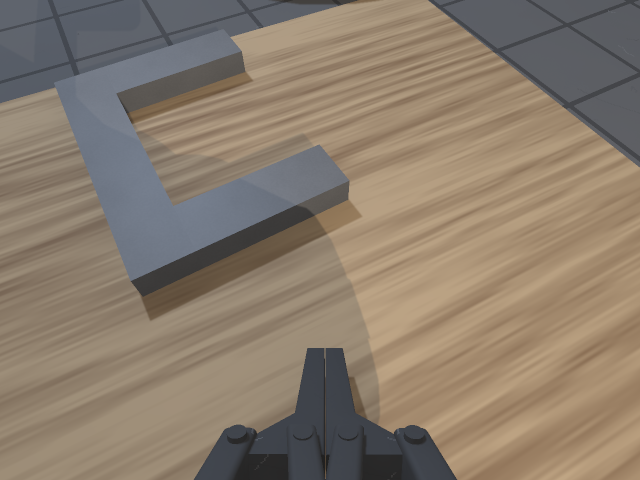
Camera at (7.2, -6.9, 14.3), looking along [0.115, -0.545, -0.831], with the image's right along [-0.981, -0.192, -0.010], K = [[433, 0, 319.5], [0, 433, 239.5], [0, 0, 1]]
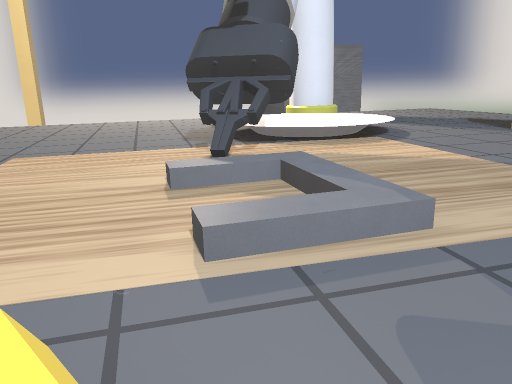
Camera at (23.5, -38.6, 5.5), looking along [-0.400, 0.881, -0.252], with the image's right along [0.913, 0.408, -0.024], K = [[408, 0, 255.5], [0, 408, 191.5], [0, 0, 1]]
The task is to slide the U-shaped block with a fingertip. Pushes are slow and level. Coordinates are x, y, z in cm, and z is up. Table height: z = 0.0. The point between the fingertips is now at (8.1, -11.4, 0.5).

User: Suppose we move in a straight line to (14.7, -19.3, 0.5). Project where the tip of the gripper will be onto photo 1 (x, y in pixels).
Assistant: (210, 160)

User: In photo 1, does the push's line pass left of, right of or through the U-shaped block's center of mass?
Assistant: Right of it

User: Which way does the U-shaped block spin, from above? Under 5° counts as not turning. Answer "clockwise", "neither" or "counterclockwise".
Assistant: counterclockwise
